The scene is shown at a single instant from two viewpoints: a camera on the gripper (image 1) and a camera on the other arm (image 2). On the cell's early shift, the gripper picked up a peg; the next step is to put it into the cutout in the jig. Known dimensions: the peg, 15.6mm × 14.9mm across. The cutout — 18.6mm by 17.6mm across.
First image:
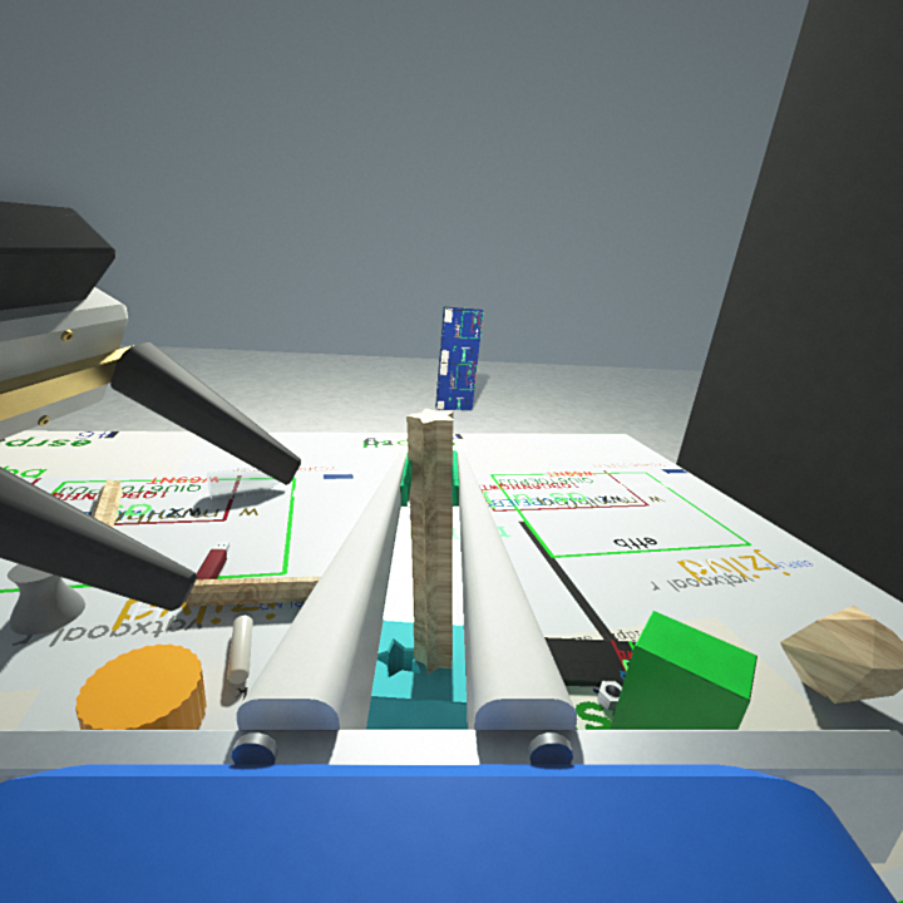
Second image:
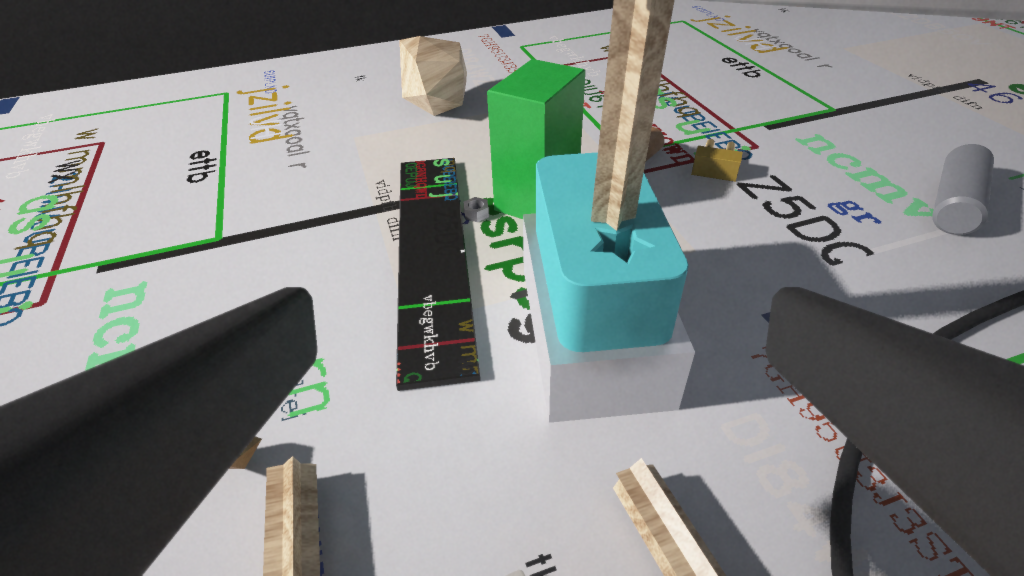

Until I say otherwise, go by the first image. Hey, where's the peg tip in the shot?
(435, 659)

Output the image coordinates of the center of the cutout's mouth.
(399, 658)

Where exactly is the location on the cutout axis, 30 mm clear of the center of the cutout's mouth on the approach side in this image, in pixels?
(403, 595)

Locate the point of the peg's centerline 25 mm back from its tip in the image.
(434, 607)

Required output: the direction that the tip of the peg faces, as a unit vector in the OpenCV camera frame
[0.00, 0.93, 0.37]

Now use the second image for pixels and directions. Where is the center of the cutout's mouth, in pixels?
(620, 242)

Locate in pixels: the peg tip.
(611, 214)

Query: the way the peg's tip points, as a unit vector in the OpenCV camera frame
[0.02, 0.67, 0.74]

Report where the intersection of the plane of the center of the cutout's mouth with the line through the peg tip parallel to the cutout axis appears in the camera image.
(611, 217)

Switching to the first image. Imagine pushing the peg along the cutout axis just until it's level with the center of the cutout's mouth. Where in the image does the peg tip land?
(435, 661)

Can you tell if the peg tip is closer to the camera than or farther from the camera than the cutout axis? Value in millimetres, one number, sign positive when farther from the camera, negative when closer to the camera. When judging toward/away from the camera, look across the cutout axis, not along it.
0.0

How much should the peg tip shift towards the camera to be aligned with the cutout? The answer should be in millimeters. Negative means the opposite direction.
0.0

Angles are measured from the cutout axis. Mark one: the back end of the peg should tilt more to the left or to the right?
right

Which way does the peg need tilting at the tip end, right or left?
Left

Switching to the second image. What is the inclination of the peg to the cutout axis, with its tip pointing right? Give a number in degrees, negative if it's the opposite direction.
-1

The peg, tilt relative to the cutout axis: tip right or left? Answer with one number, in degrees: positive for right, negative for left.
-1

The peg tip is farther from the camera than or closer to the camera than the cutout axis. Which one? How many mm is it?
13.6 mm farther
